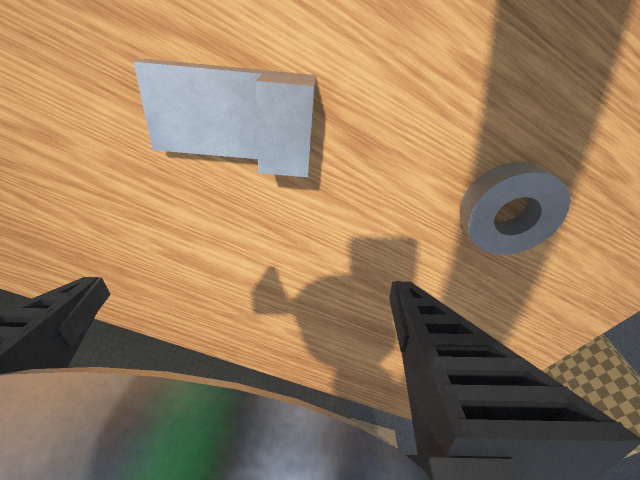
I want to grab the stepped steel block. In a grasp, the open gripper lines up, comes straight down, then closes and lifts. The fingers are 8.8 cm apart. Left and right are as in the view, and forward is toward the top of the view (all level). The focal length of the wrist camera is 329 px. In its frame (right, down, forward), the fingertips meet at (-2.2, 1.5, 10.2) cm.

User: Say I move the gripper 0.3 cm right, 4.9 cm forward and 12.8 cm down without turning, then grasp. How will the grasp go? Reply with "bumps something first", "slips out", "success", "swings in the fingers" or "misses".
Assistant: misses

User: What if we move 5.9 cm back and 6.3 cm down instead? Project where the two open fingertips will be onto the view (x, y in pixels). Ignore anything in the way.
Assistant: (205, 285) and (360, 287)
